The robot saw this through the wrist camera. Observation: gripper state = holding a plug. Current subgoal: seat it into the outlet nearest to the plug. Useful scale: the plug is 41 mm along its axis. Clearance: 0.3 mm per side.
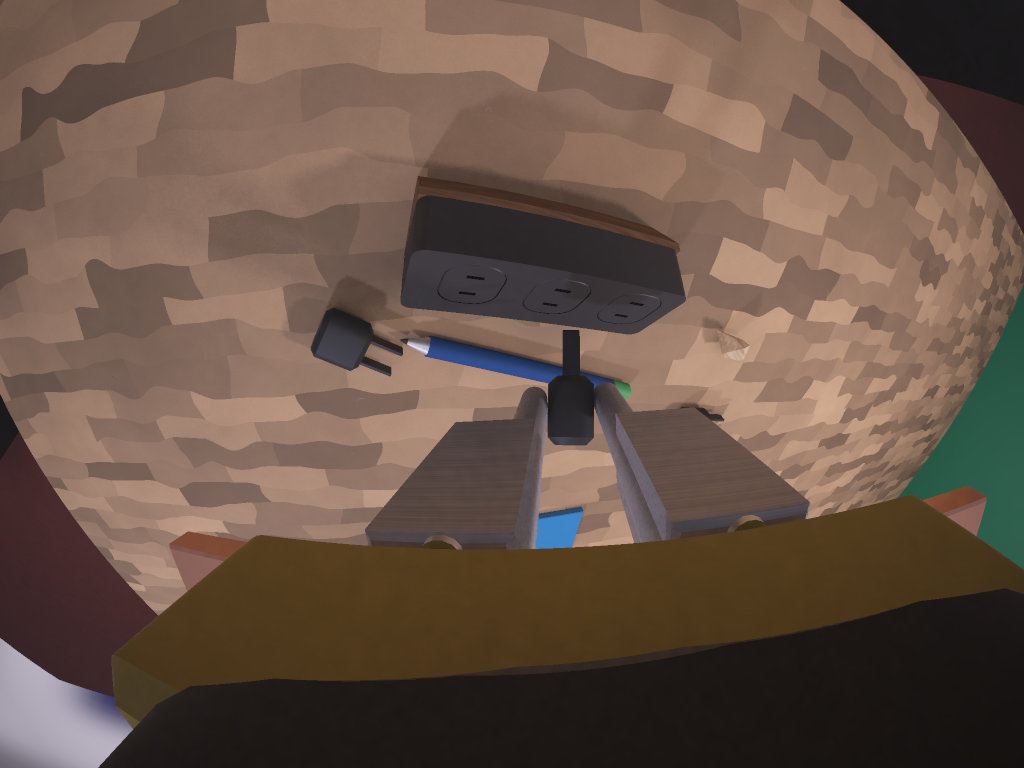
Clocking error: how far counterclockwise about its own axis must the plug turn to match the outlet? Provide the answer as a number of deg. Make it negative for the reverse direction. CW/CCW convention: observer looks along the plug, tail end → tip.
-26
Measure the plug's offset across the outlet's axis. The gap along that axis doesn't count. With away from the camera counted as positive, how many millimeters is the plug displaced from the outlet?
-6.3 mm
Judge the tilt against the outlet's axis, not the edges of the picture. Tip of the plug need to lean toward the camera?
No
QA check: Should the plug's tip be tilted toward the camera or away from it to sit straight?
The tip should be tilted 8° away from the camera.
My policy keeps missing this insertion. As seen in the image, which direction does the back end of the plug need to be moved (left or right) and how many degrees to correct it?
Right, 4 degrees
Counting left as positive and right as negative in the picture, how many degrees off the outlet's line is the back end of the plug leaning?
4°
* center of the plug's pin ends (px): (570,334)
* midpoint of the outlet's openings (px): (556,297)
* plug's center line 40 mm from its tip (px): (570,441)
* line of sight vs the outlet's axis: 63°
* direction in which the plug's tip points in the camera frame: [0.02, -0.99, 0.14]
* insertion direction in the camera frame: [-0.03, -0.96, 0.28]
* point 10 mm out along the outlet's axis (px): (558,320)
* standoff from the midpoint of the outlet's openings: 19.3 mm
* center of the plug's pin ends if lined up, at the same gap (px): (559,341)
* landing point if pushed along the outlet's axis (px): (566,289)
